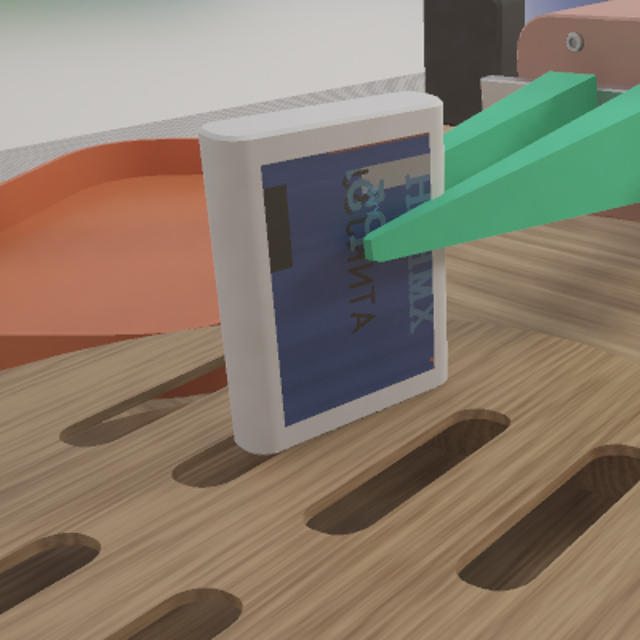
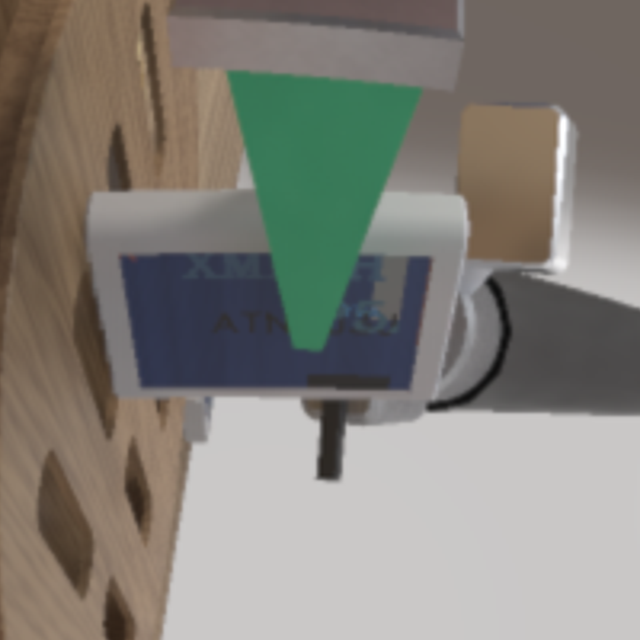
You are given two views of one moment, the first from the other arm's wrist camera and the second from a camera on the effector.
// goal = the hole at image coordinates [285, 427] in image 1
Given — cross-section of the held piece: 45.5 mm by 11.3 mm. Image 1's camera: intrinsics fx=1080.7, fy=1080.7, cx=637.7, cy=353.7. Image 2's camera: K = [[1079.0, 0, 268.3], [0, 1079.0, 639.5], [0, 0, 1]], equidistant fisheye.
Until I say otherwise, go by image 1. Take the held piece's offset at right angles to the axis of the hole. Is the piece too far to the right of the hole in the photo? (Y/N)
Y

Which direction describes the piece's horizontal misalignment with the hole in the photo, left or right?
Right

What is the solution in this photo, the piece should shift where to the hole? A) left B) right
A

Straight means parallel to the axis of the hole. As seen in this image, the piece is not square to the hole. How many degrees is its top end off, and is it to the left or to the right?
4 degrees, to the right

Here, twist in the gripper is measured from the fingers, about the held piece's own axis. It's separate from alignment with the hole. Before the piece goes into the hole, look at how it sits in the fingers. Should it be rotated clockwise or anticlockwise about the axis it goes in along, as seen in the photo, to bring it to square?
It should be rotated anticlockwise.

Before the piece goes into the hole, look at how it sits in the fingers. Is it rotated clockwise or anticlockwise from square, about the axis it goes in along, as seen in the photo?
It's rotated clockwise from square.

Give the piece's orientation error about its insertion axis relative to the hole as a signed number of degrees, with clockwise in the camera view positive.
11°

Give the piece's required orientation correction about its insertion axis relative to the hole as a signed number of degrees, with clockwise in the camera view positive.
-11°

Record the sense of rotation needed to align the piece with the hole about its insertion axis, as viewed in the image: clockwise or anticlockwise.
anticlockwise

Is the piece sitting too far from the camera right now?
Yes

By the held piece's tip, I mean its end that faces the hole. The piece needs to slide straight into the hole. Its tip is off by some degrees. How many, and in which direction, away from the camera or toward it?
4 degrees, away from the camera.

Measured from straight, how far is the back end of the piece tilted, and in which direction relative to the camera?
4°, toward the camera
